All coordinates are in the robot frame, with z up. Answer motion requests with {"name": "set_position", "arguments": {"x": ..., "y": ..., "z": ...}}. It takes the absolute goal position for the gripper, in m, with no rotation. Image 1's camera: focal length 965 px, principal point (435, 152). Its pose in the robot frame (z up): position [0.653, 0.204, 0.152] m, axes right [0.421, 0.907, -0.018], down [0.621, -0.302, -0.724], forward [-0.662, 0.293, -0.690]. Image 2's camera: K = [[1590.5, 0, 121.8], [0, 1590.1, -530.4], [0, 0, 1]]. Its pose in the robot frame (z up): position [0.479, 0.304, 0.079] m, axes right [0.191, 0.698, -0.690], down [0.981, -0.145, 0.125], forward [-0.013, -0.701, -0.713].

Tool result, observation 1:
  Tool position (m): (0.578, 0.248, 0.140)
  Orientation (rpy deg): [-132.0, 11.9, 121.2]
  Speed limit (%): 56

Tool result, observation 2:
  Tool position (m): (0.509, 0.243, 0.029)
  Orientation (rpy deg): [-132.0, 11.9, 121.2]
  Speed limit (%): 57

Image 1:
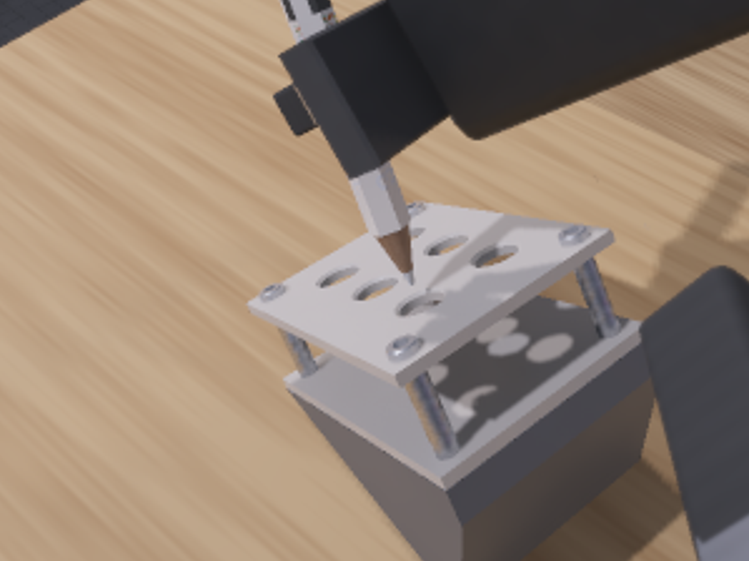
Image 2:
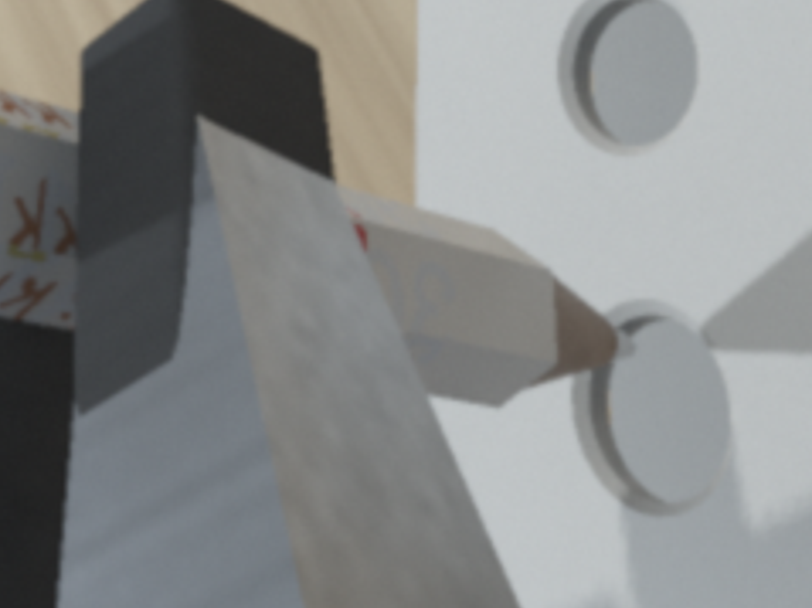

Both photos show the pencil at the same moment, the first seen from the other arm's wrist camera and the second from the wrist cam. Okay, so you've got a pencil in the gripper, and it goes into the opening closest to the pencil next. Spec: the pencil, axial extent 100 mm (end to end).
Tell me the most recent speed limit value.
57%
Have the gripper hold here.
{"name": "set_position", "arguments": {"x": 0.509, "y": 0.243, "z": 0.029}}
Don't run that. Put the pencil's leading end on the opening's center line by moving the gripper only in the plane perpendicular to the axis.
{"name": "set_position", "arguments": {"x": 0.511, "y": 0.243, "z": 0.031}}
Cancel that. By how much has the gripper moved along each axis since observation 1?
(-0.069, -0.005, -0.111)
